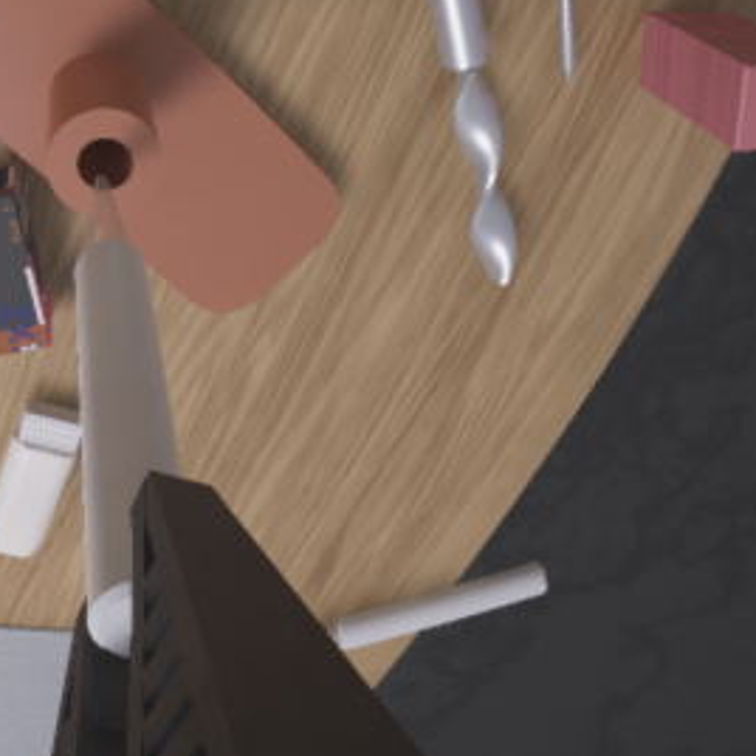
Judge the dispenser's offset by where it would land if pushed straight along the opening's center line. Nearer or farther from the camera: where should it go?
nearer
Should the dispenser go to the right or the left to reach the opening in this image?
The right
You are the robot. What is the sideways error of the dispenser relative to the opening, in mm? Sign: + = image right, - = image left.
-1.2 mm
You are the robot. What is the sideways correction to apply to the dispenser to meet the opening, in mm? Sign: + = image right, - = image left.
+1.2 mm
